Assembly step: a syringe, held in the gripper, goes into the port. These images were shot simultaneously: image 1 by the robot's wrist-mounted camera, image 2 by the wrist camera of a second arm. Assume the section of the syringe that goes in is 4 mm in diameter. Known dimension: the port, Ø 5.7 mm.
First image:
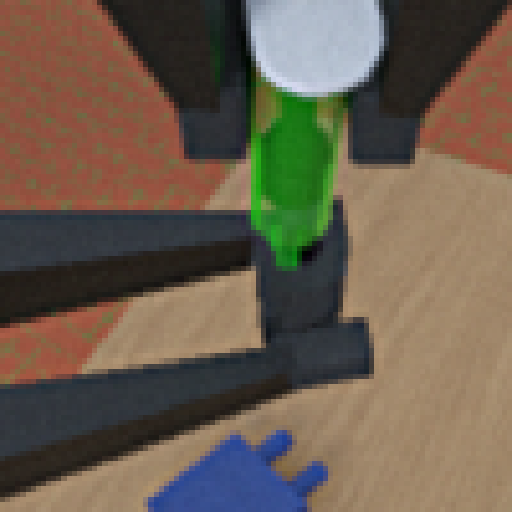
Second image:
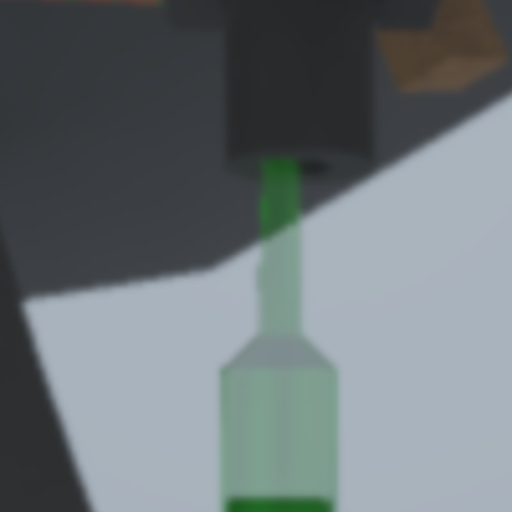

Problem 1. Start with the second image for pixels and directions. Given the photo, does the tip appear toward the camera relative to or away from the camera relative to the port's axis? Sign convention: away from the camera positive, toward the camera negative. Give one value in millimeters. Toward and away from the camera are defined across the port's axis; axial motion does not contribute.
-2.5

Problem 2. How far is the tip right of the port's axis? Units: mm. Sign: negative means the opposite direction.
-1.7
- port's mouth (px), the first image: (301,245)
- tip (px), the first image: (286,258)
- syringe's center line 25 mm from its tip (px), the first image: (291,190)
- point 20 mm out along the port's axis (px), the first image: (303,191)
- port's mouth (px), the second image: (300,167)
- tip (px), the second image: (281,163)
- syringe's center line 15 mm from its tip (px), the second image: (280,331)
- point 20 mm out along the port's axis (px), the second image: (300,387)
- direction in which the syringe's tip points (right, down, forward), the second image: [0.00, -0.96, 0.29]
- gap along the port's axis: 0.1 mm
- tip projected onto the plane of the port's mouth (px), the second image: (281,161)
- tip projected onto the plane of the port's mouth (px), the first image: (286,259)

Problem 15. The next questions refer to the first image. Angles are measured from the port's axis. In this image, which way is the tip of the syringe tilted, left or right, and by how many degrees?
Left, 2 degrees

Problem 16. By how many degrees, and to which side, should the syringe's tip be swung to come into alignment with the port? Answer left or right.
2 degrees, right
